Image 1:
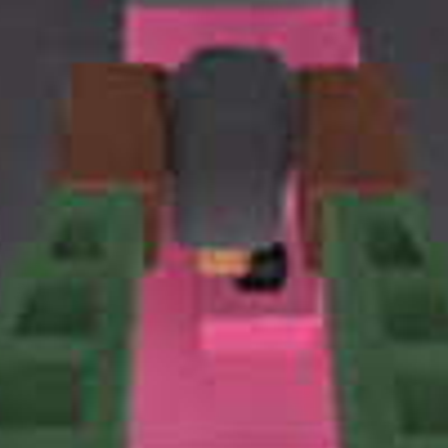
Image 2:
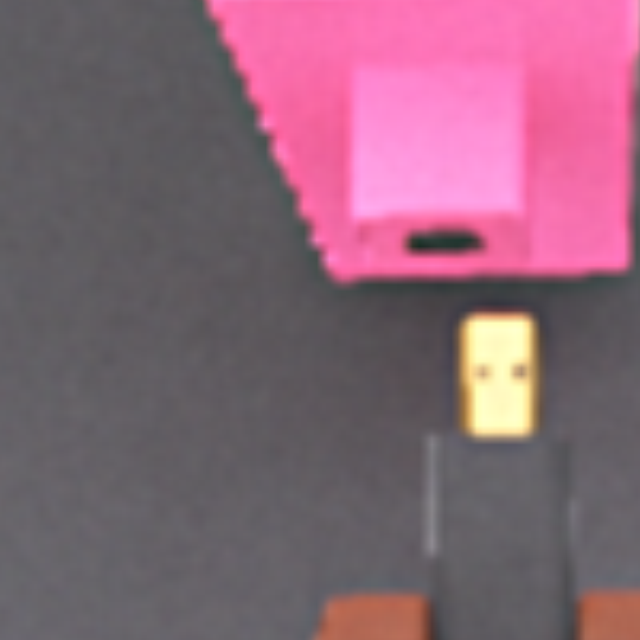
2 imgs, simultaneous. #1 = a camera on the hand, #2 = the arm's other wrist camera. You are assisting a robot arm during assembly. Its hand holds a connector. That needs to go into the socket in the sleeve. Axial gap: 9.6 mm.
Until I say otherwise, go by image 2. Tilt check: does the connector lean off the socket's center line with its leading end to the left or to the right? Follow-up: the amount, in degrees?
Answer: 0 deg

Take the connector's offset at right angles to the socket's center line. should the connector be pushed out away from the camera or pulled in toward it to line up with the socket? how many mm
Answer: pushed out away from the camera, 1 mm

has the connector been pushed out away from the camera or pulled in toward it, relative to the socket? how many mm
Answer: pulled in toward the camera, 1 mm

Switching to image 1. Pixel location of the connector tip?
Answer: [222, 249]

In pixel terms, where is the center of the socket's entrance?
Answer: [259, 267]

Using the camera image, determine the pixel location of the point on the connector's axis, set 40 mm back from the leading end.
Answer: [231, 117]

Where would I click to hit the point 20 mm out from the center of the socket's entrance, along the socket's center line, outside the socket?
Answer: [267, 214]

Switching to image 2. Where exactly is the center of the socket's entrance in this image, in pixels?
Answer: [443, 241]

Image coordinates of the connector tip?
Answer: [499, 328]

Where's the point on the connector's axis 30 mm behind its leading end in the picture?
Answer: [504, 619]

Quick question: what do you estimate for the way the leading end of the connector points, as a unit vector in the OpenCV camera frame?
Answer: [-0.02, -0.99, 0.13]

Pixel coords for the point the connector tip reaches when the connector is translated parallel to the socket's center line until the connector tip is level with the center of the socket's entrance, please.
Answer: [498, 237]

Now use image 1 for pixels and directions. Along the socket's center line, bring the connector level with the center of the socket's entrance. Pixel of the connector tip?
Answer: [220, 273]

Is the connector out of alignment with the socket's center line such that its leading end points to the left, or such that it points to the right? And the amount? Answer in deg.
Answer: 0 deg
